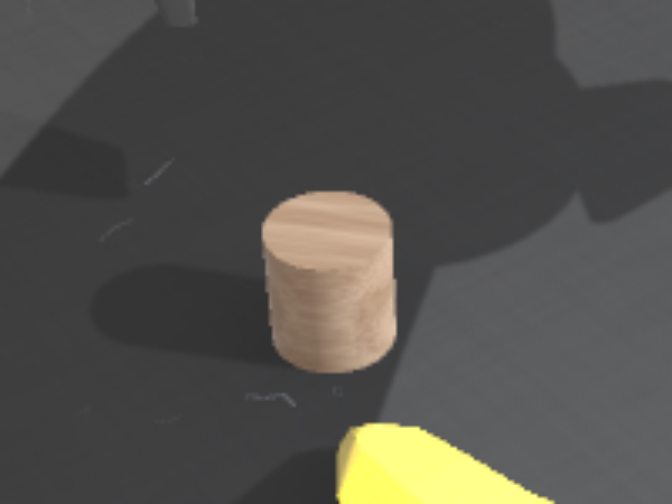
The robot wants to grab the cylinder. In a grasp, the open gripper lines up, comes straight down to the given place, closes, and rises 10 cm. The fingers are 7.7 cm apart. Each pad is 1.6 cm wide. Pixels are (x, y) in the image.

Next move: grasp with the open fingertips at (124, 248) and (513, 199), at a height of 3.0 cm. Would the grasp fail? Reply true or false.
true
